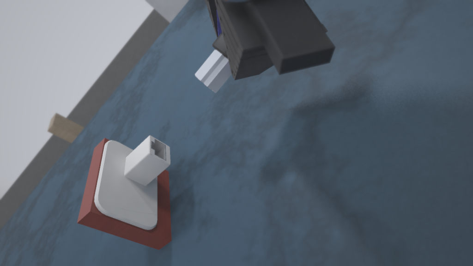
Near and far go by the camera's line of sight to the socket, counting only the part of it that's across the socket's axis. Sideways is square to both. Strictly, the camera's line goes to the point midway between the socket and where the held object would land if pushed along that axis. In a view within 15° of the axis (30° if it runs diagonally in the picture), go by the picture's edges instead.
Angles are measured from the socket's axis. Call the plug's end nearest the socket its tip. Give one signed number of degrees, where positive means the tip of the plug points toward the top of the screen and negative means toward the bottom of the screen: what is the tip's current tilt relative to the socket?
-7.8

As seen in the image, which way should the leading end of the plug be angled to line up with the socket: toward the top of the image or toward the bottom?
top

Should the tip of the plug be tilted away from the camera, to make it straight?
Yes

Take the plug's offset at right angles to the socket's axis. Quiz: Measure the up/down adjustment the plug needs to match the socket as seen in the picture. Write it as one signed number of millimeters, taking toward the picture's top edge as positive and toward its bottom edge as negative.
-9 mm

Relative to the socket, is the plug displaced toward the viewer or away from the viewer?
Toward the viewer

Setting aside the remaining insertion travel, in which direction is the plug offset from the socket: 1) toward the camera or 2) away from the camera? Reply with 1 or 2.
1

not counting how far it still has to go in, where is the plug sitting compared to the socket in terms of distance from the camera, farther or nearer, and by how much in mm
nearer, 9 mm
